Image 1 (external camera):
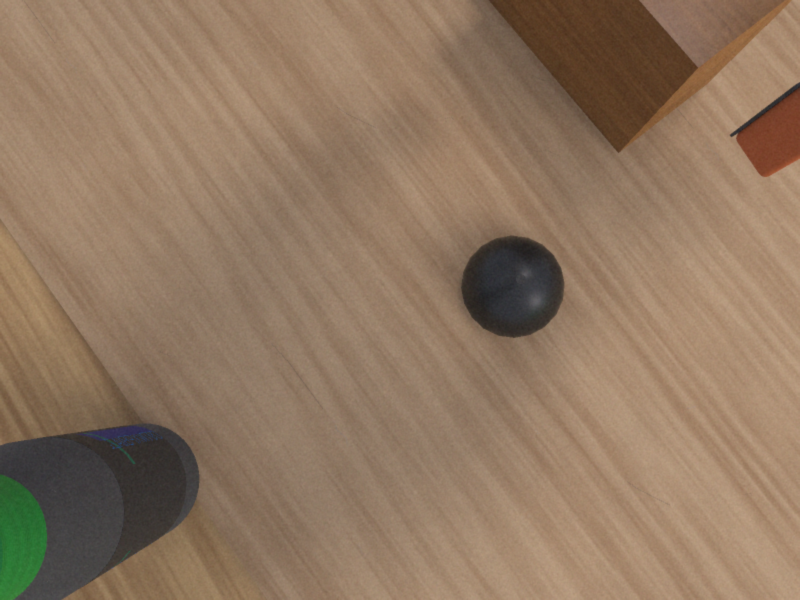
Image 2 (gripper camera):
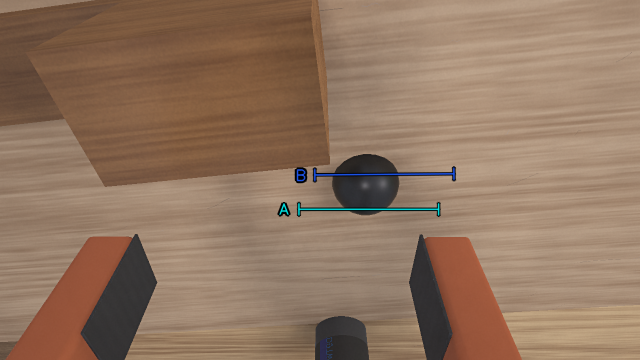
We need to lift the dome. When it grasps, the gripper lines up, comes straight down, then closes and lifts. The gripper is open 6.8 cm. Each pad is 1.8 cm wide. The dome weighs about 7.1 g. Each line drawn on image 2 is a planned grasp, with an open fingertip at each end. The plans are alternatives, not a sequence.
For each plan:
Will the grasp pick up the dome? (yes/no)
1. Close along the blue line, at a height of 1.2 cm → no
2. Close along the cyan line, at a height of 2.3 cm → no
